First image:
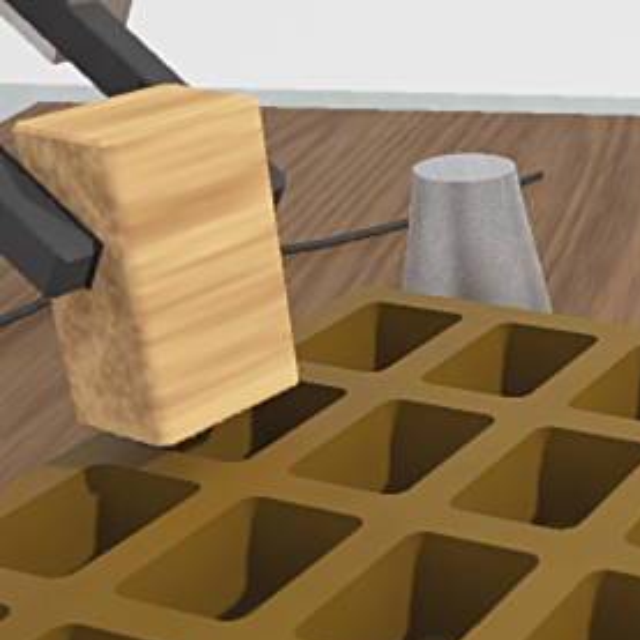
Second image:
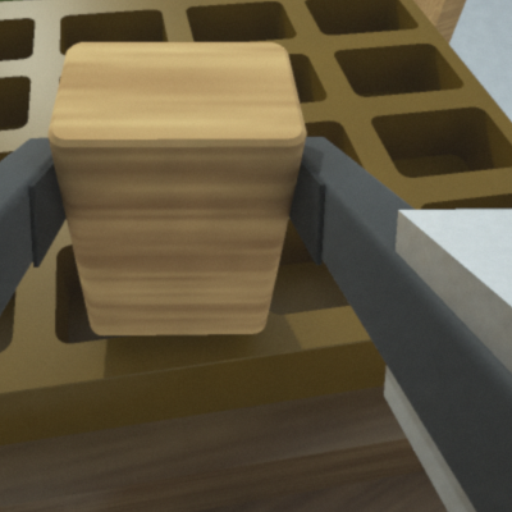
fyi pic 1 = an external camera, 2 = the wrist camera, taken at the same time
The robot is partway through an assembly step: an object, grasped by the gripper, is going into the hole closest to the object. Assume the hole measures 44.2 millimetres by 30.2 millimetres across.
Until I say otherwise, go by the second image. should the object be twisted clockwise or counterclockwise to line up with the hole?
counterclockwise

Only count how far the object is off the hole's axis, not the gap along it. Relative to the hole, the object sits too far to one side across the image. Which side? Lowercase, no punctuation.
right

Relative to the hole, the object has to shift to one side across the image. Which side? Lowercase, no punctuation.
left

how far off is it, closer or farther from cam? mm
closer, 5 mm

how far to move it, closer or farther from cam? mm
farther, 5 mm
